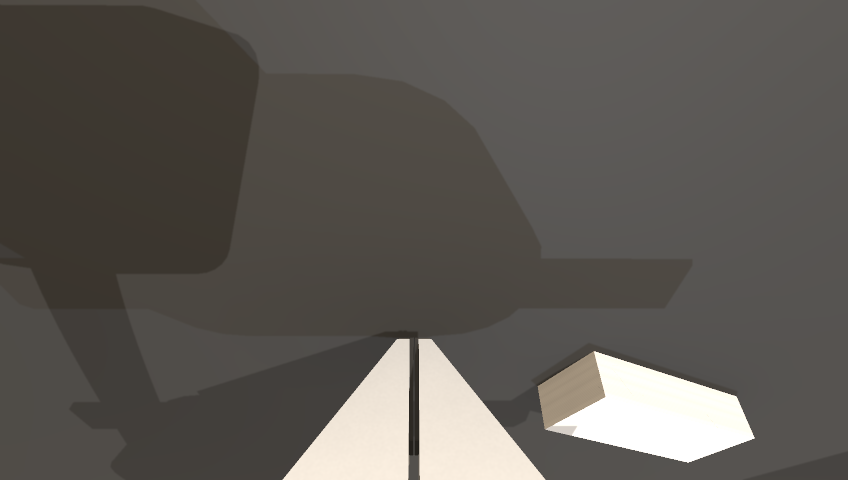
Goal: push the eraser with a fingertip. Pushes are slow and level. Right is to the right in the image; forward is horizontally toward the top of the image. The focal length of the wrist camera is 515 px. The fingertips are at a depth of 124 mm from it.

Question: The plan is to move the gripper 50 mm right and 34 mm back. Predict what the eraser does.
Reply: It slides, and turns counterclockwise by about 15° (seen from above).

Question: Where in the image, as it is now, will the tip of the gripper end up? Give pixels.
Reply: (586, 404)
